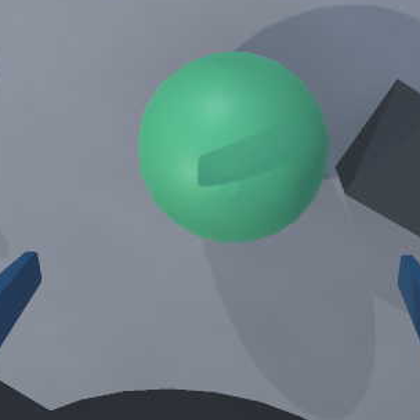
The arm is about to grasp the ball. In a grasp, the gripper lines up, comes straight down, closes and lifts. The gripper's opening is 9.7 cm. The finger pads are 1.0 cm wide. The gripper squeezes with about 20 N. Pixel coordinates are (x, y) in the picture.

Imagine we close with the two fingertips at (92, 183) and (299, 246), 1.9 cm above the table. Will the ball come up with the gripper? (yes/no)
no
